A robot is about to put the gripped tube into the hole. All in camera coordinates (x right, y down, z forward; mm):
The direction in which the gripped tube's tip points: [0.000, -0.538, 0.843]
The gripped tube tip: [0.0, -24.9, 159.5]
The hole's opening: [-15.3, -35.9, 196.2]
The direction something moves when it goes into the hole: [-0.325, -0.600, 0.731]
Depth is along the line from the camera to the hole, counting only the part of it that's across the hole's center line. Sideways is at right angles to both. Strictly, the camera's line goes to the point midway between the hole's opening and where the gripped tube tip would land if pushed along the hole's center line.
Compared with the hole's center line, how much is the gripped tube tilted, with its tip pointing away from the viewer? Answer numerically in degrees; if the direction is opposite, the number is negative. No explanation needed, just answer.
15
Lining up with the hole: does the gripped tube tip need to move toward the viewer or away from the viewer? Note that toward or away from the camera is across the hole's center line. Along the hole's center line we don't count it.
away
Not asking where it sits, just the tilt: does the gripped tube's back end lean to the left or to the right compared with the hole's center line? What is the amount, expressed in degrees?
14° left
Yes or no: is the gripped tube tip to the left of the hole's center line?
no
